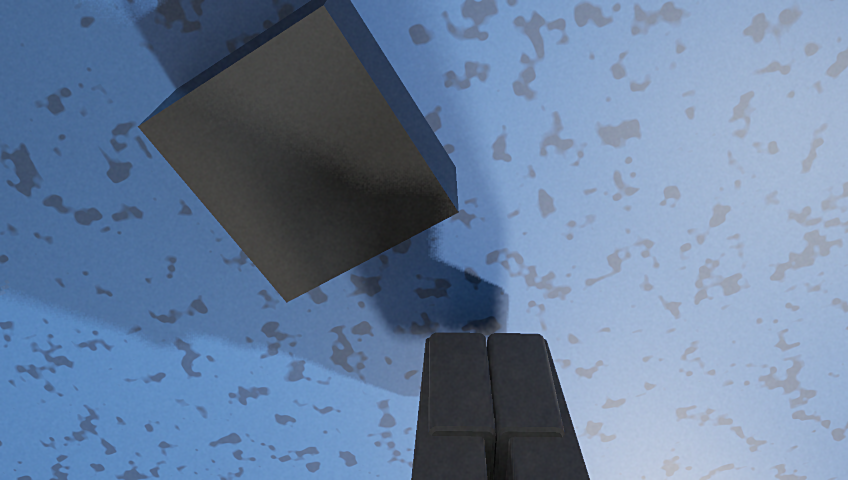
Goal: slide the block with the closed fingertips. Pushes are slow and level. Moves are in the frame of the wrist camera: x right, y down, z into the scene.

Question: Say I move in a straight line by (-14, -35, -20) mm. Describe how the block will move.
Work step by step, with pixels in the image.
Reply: The push goes from (483, 389) to (402, 191).
In the image, it goes mostly up.
The center of mass is at (311, 148).
The push's line passes right of the center of mass.
Pushing up, right of the center of mass, turns it counterclockwise.
Answer: It slides, and turns counterclockwise by about 25° (seen from above).
